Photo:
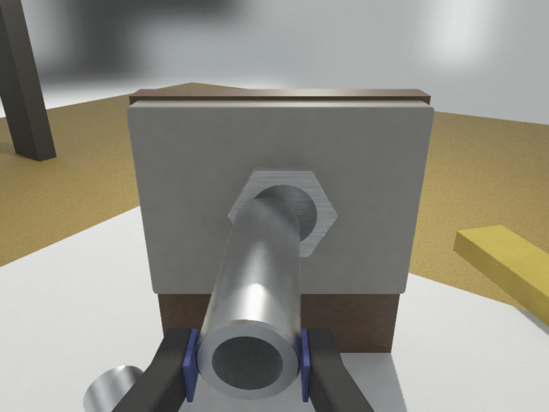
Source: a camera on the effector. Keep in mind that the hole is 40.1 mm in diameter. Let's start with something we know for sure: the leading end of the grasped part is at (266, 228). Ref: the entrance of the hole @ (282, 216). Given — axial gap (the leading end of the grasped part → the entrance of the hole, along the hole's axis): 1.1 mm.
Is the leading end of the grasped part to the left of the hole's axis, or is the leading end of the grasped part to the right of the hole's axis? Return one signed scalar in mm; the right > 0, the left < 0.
-10

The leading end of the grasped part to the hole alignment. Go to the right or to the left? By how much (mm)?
right, 10 mm

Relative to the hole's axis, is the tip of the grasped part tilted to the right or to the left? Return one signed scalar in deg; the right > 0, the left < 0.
3

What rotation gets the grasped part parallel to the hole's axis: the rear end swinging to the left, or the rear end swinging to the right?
right

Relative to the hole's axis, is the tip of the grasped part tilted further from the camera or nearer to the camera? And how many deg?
0°

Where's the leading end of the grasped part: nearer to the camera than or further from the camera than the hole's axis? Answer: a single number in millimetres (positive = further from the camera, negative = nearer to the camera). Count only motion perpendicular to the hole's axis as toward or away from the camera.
7

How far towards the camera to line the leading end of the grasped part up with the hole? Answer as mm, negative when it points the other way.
7
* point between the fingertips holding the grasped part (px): (249, 345)
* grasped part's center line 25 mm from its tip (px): (263, 250)
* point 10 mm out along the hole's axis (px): (283, 224)
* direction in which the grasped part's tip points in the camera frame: [0.05, -0.43, 0.90]
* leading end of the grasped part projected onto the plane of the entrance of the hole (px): (266, 227)
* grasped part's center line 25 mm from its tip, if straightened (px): (265, 250)
